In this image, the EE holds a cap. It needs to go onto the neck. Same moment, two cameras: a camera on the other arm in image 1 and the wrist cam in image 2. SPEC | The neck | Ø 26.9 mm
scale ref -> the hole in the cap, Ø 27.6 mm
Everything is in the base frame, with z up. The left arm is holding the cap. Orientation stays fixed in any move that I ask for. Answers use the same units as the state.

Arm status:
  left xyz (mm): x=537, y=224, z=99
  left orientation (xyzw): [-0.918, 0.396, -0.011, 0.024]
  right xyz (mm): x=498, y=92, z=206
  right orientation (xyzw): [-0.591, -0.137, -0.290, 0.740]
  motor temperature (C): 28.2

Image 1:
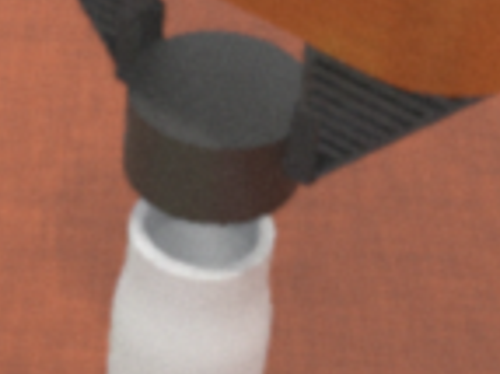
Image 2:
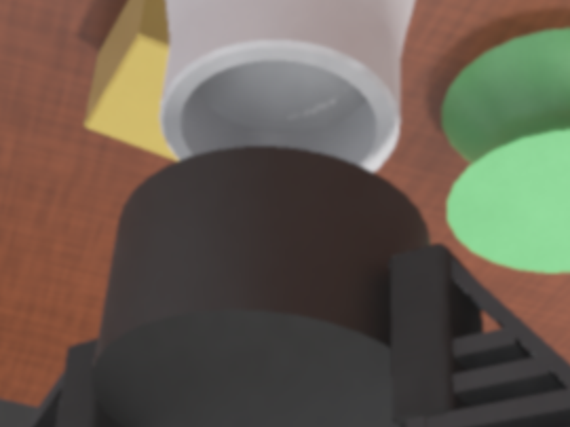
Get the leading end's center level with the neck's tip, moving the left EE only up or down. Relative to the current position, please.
x=0, y=0, z=-16

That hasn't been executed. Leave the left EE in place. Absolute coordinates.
x=537, y=224, z=99

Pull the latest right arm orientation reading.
[-0.591, -0.137, -0.290, 0.740]
